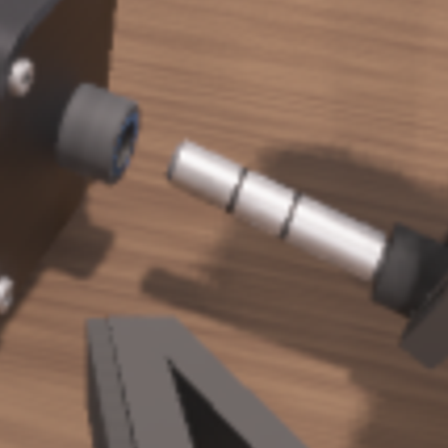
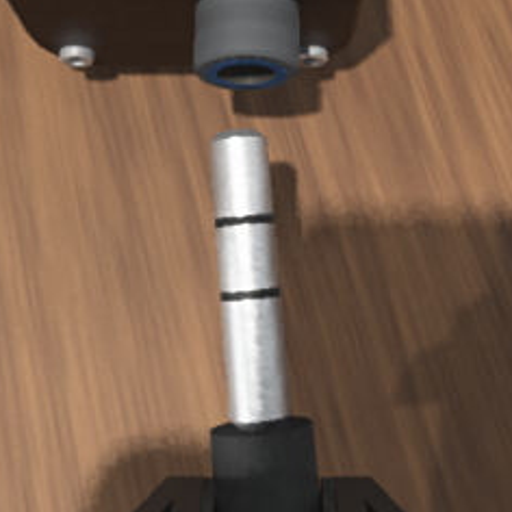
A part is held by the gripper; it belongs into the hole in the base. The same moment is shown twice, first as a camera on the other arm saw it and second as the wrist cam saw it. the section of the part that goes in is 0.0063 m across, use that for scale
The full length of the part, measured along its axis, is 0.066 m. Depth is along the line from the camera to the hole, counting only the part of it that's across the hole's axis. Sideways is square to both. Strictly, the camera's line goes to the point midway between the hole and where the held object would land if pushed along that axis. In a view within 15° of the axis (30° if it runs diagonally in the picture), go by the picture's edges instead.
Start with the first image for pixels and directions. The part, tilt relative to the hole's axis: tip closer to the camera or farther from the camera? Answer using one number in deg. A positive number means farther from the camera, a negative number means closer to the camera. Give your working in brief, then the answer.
If it were straight, the part would be seen about 77° from end-on
It's seen about 87° from end-on
Its tail end leans 87 - 77 = 10° farther from the camera, so its tip points closer to the camera
Final answer: -10

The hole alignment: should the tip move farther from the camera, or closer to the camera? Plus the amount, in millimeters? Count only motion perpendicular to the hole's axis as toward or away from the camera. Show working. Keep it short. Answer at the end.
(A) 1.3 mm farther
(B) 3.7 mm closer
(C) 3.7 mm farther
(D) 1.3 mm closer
The first image: tip at (171, 159), hole at (125, 144)
The second image: tip at (237, 132), hole at (246, 74)
Let g be the gap along the axis, d the offset away from the first image's camera, and s the offset downward in the first image
s ≈ -0.2 mm
In the first image it looks 6.6 mm out along the axis: 0.97 g + 0.26 d = 6.6
In the second image it looks -0.9 mm across the axis (right is positive): 0.81 d - 0.59 s = -0.9
Solving: g = 7.1 mm, d = -1.3 mm
Final answer: A

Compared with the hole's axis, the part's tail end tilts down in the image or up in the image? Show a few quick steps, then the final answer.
Tip at (171, 159)
30 mm back along its center line: (383, 261)
If it were straight, that would be at (388, 241)
The difference has a component of 20.2 px down in the image
At about 8.03 px/mm, that's 20.2 / 8.03 = 2.5 mm
Its tail end leans asin(2.5 / 30) = 5° that way, so its tip points up in the image
Final answer: down

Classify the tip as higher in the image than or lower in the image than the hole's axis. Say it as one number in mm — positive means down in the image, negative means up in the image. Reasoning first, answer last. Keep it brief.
Tip at (171, 159), hole at (125, 144)
Gap along the axis ≈ 7.2 mm
Pushed straight in, it lands at (123, 141)
Its miss has a component of 1.7 px up in the image
Scale that way ≈ 7.47 px/mm
Offset = 1.7 / 7.47 = 0.2 mm
Final answer: -0.2

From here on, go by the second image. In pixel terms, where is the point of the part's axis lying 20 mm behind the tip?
(253, 323)

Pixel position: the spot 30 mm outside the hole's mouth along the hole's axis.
(243, 354)

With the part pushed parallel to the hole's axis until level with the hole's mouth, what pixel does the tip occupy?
(238, 71)

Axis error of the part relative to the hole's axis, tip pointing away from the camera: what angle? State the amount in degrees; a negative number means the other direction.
-10

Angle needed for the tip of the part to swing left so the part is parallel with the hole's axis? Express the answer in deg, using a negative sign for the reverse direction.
-5
